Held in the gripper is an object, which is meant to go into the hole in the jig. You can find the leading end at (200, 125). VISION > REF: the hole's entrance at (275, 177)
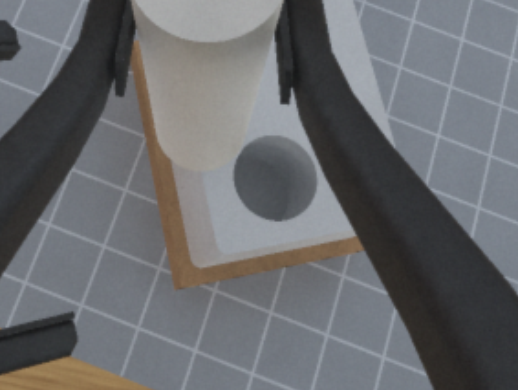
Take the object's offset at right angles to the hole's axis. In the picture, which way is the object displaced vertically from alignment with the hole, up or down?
Up

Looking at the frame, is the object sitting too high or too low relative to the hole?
Too high

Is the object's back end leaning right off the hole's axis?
No

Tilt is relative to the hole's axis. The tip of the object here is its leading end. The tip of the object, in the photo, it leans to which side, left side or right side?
right
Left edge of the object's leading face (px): (155, 126)
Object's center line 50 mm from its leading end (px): (203, 72)
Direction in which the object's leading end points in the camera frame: [0.03, 0.36, 0.93]
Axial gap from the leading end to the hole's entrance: 18 mm
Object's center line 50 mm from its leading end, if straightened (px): (237, 70)
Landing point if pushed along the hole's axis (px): (191, 140)
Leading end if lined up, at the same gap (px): (291, 165)
